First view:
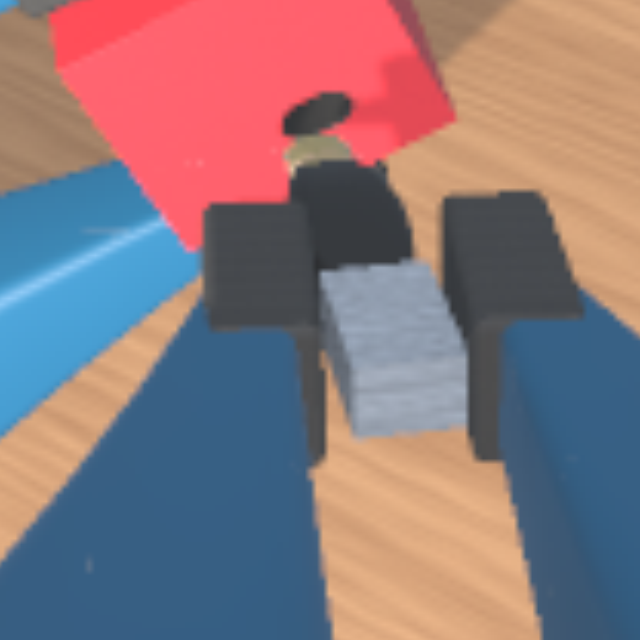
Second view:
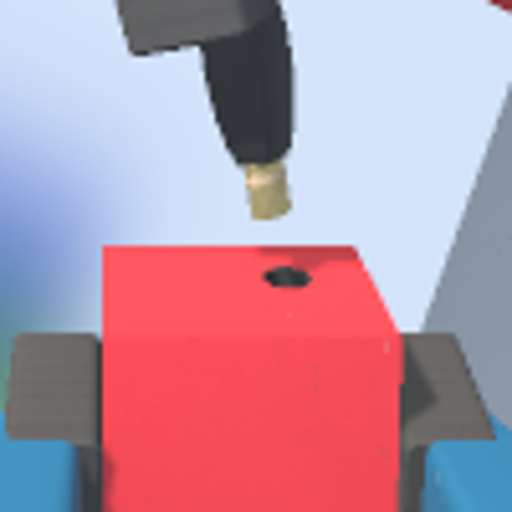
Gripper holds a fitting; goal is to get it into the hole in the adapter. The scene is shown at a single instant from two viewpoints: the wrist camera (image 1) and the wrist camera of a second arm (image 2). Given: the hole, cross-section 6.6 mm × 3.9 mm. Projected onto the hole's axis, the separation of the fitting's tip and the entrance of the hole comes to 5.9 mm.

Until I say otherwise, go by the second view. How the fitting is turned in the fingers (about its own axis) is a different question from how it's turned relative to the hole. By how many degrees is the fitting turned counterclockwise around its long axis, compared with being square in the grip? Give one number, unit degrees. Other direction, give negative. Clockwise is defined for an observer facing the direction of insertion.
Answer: 0
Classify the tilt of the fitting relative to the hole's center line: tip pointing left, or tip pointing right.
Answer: Right
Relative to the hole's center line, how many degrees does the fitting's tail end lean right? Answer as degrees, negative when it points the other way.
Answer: -10
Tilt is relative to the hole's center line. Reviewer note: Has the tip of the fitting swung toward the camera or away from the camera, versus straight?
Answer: The tip has swung 4° toward the camera.
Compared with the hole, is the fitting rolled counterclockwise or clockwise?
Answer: Clockwise
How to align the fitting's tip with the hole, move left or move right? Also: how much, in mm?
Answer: Right, 1 mm
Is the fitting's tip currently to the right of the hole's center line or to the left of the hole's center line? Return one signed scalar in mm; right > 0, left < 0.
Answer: -1
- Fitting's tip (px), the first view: [316, 150]
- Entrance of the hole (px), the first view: [316, 115]
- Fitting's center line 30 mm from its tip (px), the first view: [393, 352]
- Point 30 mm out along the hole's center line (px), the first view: [391, 361]
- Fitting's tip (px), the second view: [272, 214]
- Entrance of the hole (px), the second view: [287, 277]
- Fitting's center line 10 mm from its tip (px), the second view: [254, 102]
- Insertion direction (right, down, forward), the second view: [0.00, 0.99, 0.16]
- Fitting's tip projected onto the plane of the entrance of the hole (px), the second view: [271, 279]
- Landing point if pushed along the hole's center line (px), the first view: [303, 107]
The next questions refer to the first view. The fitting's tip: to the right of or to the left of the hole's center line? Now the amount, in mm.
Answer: Left, 1 mm
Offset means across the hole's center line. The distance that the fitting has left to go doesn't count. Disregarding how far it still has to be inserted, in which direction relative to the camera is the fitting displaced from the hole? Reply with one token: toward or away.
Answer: toward
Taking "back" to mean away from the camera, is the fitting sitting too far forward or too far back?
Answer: too far forward
